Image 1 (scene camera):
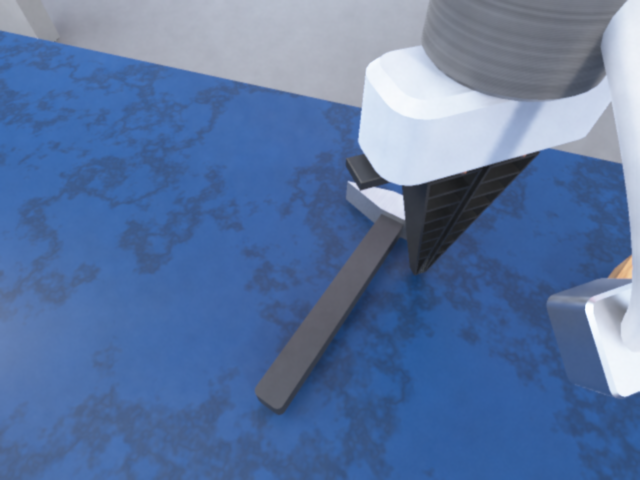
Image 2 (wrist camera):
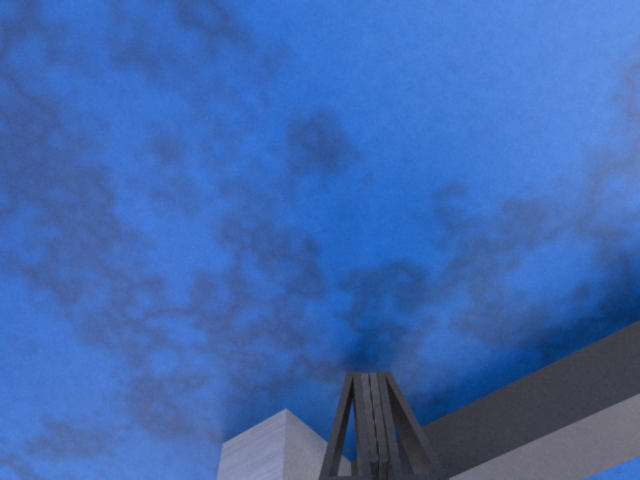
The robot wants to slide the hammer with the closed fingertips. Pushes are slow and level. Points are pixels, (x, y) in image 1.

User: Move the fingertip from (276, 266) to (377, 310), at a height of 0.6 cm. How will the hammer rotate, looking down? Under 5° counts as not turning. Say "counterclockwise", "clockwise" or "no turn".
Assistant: counterclockwise
